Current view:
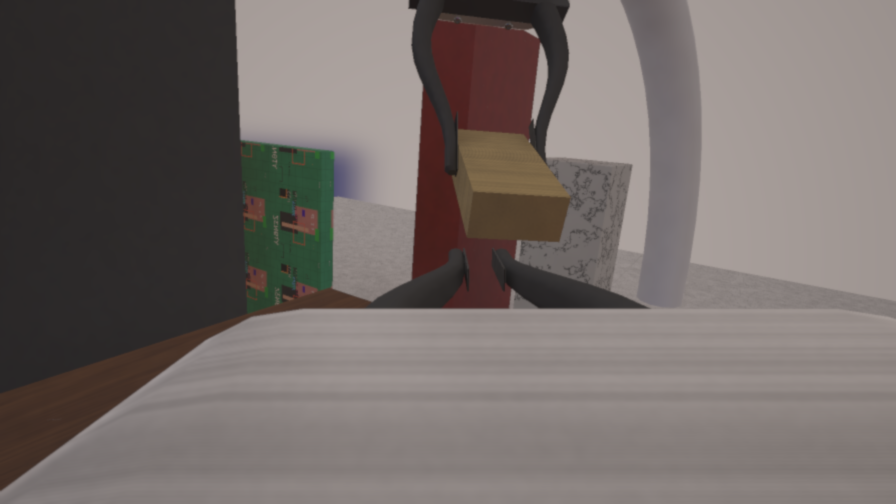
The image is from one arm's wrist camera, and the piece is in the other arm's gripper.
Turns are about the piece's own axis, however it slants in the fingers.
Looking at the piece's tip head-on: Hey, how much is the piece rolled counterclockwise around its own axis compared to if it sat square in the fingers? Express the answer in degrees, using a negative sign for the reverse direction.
1
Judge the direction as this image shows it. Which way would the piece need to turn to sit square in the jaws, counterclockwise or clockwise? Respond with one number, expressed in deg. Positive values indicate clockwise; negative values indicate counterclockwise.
1
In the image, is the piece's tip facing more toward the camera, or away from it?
Toward
